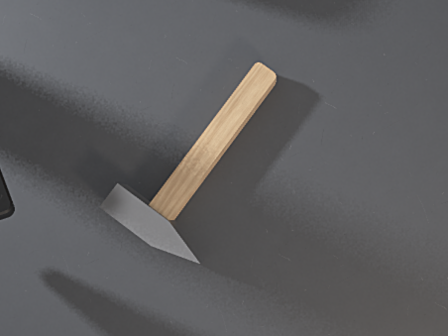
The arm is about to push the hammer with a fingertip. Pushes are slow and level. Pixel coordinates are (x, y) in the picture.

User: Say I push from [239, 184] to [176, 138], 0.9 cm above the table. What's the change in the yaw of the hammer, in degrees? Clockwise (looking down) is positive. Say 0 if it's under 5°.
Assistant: -35
